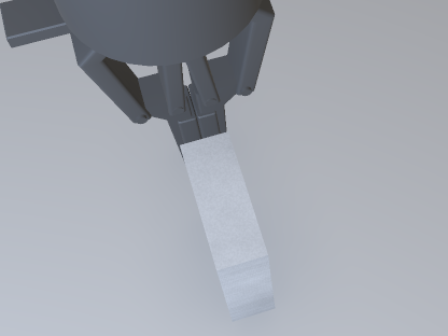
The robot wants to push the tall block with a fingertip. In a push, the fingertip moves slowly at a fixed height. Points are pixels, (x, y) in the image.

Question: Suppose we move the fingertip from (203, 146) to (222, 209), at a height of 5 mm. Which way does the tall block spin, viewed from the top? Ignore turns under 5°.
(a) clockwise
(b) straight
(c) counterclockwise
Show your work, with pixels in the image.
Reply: In the image, it goes mostly down.
The center of mass is at (230, 232). Projected to the push's height, it's at (236, 256).
The push's line passes through the center of mass.
Pushing down, through the center of mass, slides it with almost no turn.
Answer: b
